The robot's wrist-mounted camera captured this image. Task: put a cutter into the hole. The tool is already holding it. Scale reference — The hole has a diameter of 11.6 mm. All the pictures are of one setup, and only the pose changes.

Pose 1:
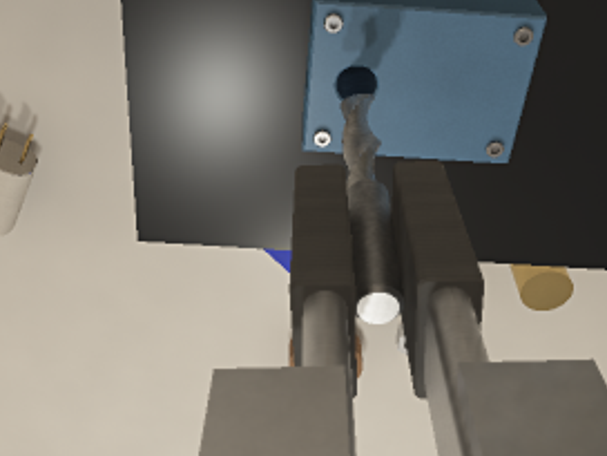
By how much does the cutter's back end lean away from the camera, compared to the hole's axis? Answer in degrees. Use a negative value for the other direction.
0
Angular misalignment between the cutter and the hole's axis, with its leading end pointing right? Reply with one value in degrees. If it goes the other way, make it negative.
0
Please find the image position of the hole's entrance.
[356, 85]
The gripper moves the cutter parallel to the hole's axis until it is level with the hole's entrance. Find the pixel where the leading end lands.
[355, 84]

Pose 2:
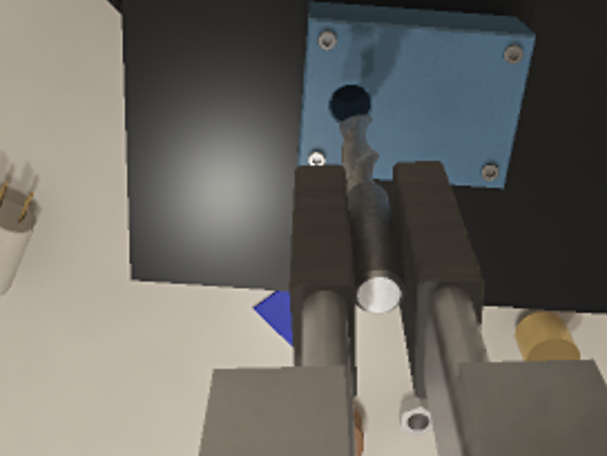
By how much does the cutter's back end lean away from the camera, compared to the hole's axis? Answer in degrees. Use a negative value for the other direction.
2
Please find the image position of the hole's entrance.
[350, 104]
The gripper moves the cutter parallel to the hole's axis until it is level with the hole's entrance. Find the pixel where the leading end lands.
[354, 111]

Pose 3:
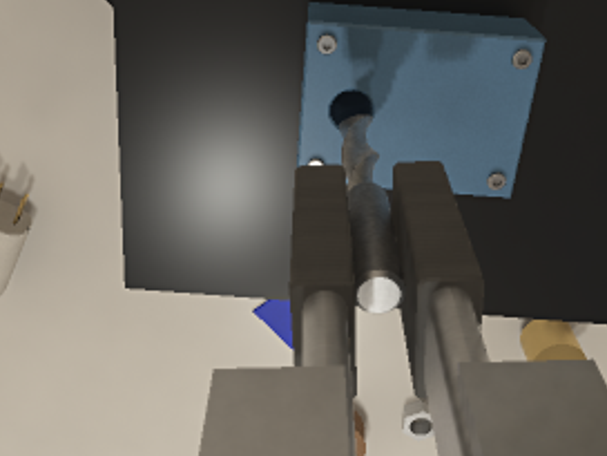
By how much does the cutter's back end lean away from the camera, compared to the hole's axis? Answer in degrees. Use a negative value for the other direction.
2
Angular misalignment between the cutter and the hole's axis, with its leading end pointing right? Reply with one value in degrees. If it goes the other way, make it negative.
0
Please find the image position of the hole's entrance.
[351, 111]
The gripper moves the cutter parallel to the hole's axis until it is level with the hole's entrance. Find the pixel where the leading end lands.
[356, 122]

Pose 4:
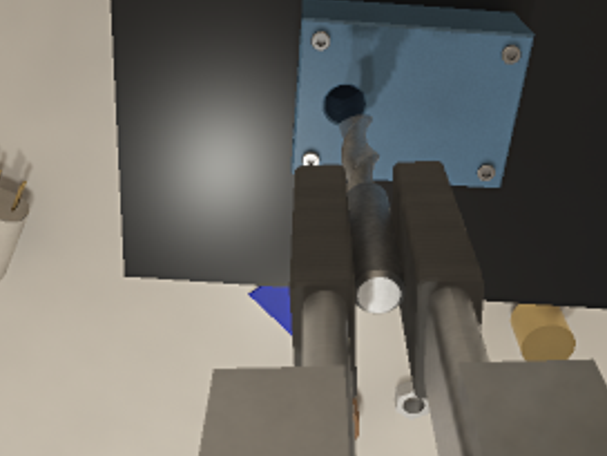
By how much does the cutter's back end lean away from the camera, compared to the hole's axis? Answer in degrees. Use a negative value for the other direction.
0
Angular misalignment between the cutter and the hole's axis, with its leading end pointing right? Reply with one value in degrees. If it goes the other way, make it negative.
0
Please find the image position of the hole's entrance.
[345, 105]
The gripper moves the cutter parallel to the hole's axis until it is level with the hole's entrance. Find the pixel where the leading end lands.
[355, 115]

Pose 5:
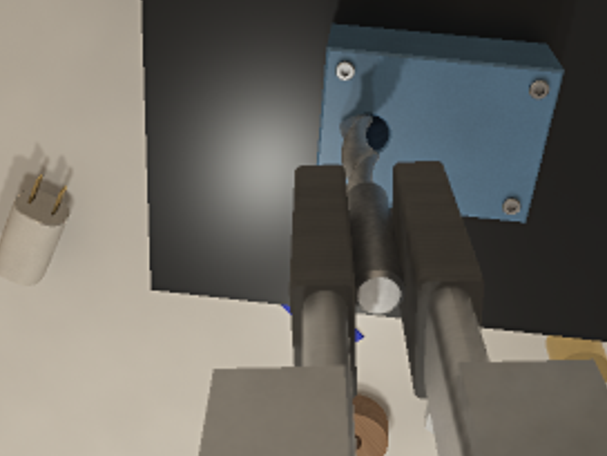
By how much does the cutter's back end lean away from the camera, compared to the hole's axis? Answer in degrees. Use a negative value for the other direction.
0
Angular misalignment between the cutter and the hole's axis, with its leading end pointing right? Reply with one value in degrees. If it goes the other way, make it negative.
-4
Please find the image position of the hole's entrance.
[368, 134]
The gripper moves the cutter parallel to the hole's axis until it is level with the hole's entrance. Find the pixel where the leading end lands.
[356, 121]

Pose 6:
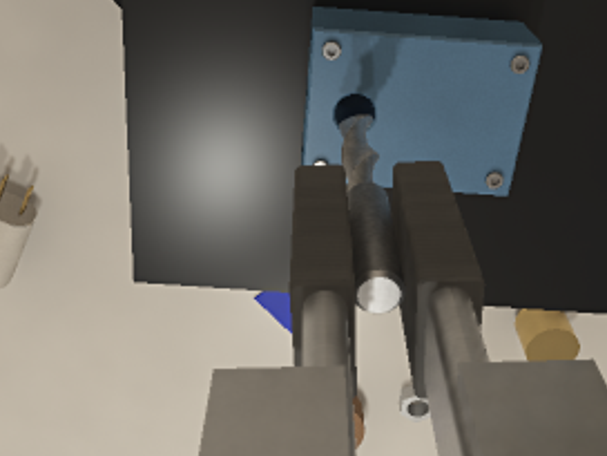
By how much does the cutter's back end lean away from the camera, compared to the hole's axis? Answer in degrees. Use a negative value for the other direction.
0
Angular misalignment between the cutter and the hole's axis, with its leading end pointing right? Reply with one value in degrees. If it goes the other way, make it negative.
0
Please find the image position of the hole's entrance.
[354, 114]
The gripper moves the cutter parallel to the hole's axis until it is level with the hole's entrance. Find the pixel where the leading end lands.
[354, 114]

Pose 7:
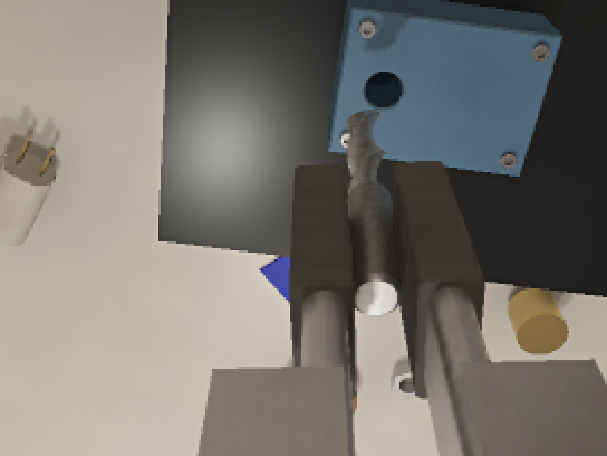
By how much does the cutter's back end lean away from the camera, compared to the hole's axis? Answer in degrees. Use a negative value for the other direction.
1
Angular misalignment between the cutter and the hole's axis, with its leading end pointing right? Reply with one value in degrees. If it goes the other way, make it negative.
1
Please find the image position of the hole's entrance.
[384, 90]
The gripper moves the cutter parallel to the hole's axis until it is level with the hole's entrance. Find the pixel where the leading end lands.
[359, 86]

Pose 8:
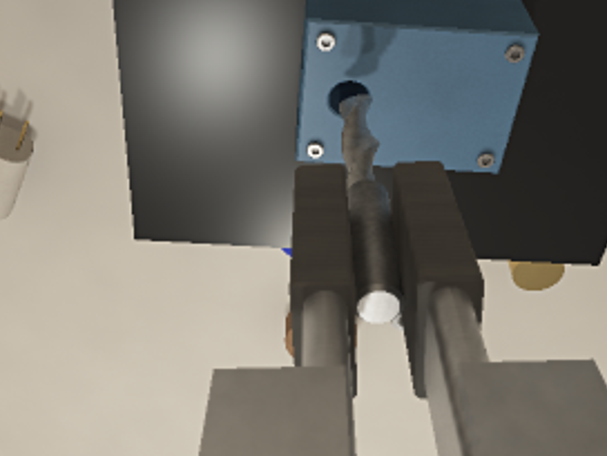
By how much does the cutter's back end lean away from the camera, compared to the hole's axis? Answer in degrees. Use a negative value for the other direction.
-4
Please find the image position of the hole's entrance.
[349, 100]
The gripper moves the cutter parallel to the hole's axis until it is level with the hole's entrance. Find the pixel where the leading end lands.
[354, 86]
